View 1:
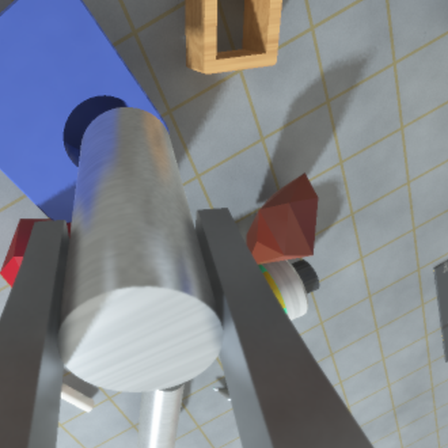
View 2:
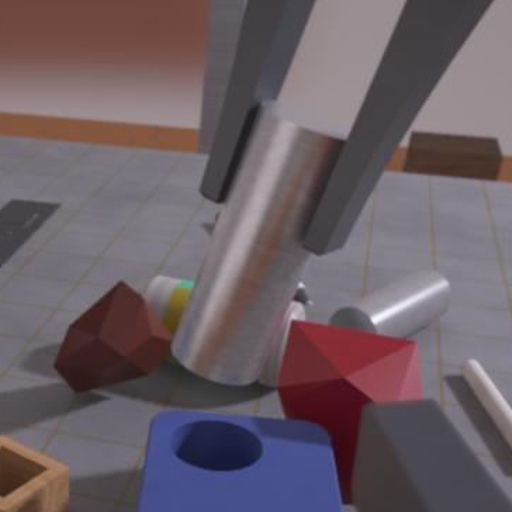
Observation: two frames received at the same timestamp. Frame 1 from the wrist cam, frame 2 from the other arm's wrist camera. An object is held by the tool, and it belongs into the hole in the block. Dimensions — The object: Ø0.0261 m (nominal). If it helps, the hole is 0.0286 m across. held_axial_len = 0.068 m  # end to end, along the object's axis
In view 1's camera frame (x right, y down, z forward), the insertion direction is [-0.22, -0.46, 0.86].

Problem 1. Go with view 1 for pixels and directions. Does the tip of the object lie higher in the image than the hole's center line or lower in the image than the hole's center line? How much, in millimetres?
Higher, 4 mm
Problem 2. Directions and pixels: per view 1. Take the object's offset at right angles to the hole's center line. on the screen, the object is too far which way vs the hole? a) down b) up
b
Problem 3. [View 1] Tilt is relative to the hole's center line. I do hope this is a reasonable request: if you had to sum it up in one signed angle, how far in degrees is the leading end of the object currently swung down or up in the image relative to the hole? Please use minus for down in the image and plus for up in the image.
+9°
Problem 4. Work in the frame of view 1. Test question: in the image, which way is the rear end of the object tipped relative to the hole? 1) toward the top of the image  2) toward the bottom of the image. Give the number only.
2
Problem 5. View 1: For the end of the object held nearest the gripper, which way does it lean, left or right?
left
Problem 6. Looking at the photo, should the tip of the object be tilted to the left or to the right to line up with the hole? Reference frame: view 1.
To the left.
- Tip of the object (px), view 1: [126, 151]
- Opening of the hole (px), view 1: [103, 137]
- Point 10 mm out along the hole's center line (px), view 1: [109, 144]
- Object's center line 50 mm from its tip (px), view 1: [134, 268]
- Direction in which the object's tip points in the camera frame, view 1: [-0.03, -0.60, 0.80]
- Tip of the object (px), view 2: [214, 359]
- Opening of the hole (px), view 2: [215, 444]
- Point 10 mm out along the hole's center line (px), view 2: [219, 416]
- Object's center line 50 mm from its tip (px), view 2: [283, 191]
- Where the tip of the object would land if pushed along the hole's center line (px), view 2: [205, 448]
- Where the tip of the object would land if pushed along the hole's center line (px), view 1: [106, 126]
